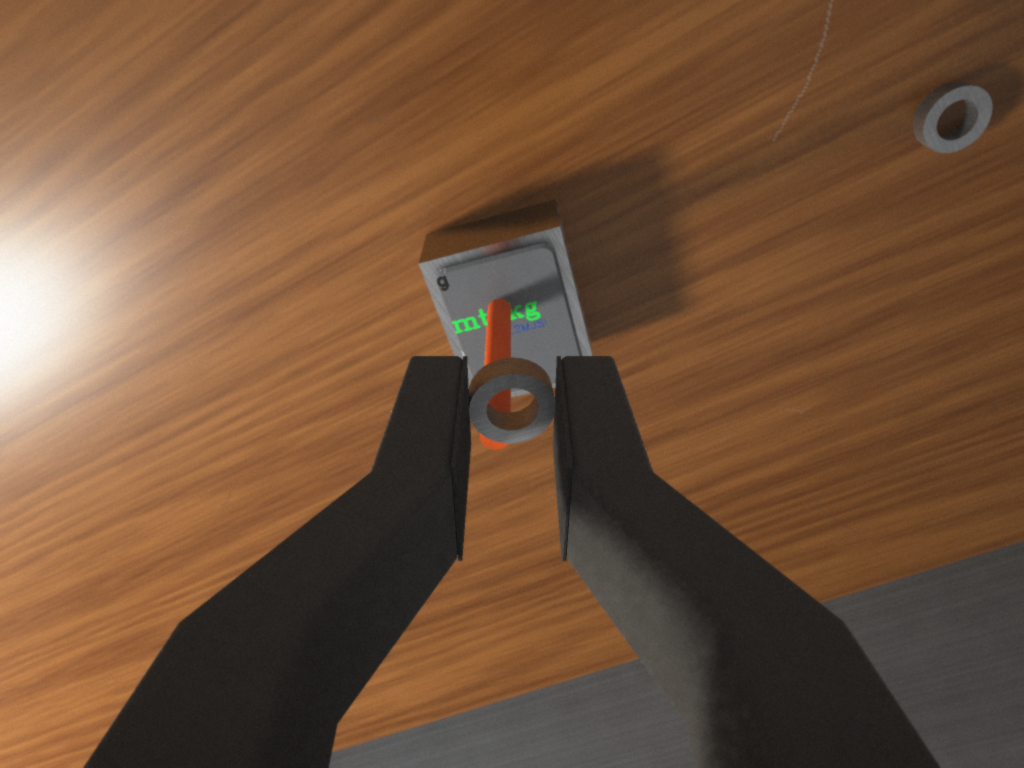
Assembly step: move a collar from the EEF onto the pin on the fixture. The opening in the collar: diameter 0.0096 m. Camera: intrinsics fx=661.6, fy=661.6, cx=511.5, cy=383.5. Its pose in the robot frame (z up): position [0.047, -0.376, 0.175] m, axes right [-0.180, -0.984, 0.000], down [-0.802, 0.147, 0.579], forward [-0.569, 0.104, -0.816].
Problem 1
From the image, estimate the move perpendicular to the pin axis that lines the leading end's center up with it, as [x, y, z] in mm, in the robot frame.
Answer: [-11.0, 5.0, 0.0]

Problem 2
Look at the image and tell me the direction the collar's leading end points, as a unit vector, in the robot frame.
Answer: [0.02, 0.08, -1.00]

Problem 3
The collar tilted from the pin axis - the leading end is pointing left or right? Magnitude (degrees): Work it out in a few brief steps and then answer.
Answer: Leading end at (510, 392)
10 mm back along its center line: (514, 425)
If it were straight, that would be at (510, 425)
The difference has a component of 4.8 px right
At about 5.72 px/mm, that's 4.8 / 5.72 = 0.8 mm
Its tail end leans asin(0.8 / 10) = 5° that way, so its leading end points left
Answer: left, 5°

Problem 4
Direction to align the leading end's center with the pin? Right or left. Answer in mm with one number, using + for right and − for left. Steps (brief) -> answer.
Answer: Leading end at (510, 392), pin at (495, 437)
Gap along the axis ≈ 0.8 mm
Pushed straight on, it lands at (510, 389)
Its miss has a component of 13.9 px right
Scale that way ≈ 5.18 px/mm
Offset = 13.9 / 5.18 = 2.7 mm
Answer: -2.7

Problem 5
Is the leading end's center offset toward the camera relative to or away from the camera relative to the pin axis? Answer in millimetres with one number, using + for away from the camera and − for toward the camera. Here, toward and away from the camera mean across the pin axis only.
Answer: -11.8

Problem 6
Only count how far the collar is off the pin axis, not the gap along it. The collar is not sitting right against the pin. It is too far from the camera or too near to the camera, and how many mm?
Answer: Too near to the camera, by 11.8 mm.
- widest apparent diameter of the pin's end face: 31 px
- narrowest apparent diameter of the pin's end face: 24 px
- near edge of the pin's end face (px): (495, 425)
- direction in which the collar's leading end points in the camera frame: [-0.08, -0.58, 0.81]
